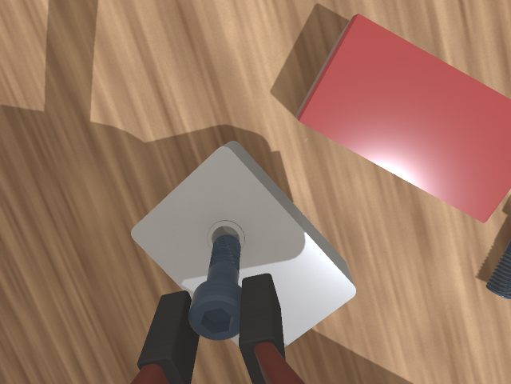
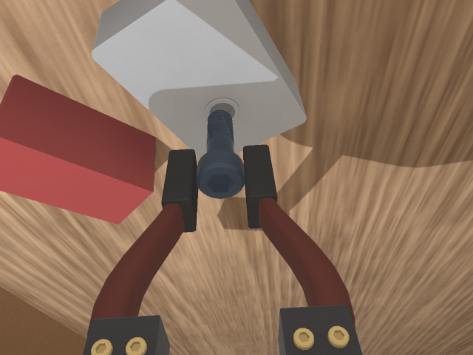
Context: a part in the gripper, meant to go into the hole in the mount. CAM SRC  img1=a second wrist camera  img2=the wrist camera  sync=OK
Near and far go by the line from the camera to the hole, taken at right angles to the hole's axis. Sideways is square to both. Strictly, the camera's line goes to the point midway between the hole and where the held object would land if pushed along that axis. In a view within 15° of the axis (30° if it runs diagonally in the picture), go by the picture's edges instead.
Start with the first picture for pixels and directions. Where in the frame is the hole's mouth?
(225, 239)

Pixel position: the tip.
(227, 245)

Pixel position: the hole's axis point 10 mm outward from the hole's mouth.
(221, 247)

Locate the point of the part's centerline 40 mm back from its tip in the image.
(218, 310)

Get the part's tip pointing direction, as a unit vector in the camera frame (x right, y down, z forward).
[0.00, -0.40, 0.92]

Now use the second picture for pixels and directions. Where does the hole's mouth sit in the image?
(222, 112)

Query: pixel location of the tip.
(220, 120)

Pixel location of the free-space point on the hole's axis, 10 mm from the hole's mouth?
(223, 127)

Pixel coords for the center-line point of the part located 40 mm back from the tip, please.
(220, 175)

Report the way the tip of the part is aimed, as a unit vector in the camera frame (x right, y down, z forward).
[-0.03, -0.65, 0.76]

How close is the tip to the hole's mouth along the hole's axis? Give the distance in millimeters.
5.9 mm

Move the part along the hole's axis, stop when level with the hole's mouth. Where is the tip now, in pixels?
(219, 111)

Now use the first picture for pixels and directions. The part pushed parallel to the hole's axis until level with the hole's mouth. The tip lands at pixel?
(229, 240)

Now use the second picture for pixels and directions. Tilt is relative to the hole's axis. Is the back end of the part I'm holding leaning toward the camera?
Yes.

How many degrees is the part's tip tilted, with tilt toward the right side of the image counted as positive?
2°

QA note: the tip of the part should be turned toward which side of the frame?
Left

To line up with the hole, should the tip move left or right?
Right

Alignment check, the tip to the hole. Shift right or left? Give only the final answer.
Right
